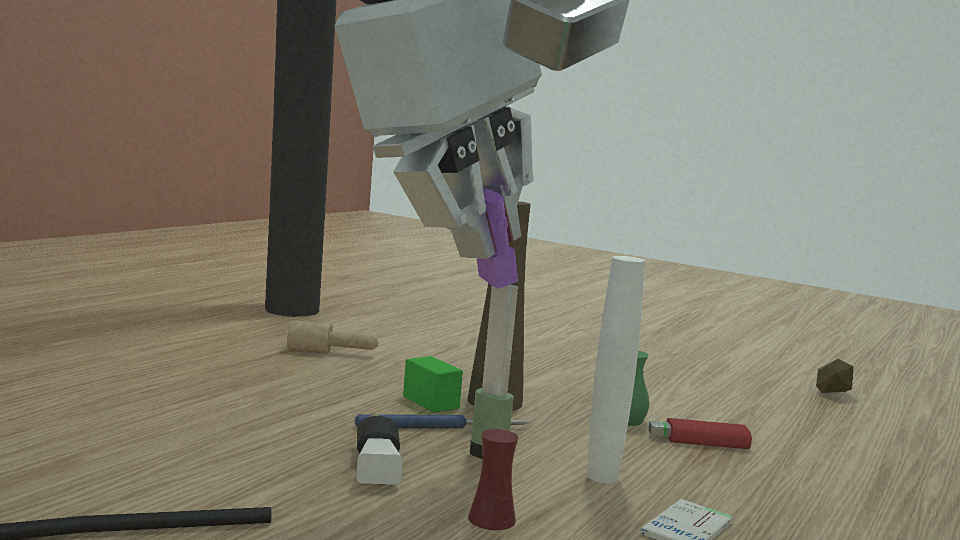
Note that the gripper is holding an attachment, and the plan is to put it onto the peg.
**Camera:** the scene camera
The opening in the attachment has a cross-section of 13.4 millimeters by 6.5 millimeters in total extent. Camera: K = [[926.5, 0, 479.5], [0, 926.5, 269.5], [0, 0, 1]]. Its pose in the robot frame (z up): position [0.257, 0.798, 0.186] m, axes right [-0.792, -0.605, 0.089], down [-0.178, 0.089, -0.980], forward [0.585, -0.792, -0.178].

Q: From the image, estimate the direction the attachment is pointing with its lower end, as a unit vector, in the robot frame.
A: [0.00, -0.34, -0.94]

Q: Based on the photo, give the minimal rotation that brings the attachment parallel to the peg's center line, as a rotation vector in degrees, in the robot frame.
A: [20, 0, 0]

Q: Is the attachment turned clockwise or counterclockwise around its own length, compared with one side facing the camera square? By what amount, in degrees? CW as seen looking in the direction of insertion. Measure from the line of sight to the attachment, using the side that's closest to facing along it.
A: counterclockwise, 27°

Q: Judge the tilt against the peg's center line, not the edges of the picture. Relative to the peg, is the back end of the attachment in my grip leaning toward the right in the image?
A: No

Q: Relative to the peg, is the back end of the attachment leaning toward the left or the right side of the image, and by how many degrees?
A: Toward the left side, 11 degrees

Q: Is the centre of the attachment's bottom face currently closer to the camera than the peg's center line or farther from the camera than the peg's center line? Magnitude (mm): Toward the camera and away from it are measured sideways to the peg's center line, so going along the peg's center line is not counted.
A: Unclear from this view: somewhere between 5.0 mm closer and 7.0 mm farther. I'd look again from closer, or from another side.

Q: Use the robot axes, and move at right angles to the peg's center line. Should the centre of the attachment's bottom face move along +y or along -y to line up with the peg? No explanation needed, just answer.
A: -y

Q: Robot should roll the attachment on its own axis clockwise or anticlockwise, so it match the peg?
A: anticlockwise

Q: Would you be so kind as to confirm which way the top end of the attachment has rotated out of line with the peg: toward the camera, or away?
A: Toward

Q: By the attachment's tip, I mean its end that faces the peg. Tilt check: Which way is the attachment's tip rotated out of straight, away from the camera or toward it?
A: The tip is rotated 16° away from the camera.

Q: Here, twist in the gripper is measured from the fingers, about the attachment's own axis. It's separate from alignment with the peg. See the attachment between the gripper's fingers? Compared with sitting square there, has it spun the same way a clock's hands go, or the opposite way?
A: It has spun the same way as a clock's hands, by 24°.

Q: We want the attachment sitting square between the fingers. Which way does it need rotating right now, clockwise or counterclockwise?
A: It needs rotating counterclockwise, by 24°.
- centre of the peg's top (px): (505, 284)
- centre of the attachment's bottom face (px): (498, 278)
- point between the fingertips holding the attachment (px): (491, 246)
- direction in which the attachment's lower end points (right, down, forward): [0.12, 0.89, 0.43]
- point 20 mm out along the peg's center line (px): (508, 246)
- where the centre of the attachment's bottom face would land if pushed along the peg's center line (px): (497, 285)
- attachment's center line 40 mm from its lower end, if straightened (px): (505, 201)
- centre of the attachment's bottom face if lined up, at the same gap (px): (505, 278)
